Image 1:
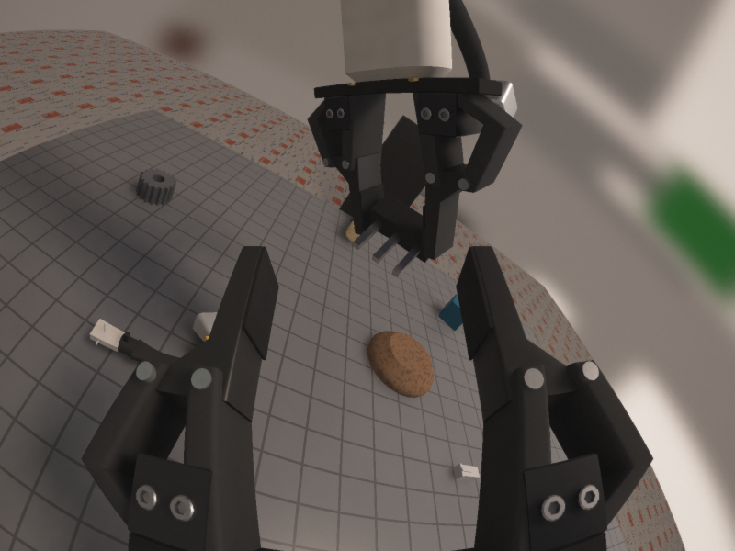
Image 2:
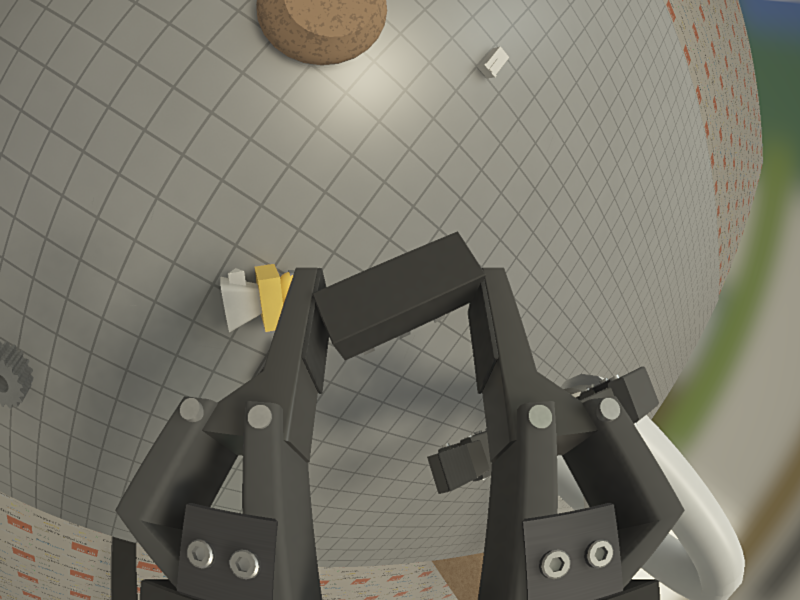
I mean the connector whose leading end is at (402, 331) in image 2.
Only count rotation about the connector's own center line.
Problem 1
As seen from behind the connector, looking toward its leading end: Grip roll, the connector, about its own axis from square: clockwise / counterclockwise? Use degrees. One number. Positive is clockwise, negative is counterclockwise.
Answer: -25
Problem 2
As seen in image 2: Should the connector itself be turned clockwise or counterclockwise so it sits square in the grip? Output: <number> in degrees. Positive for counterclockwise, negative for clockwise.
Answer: -25
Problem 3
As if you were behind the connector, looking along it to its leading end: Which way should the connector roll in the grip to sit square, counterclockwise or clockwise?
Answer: clockwise
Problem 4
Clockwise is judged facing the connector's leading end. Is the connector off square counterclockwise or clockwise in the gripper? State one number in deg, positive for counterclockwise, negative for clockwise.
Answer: -25
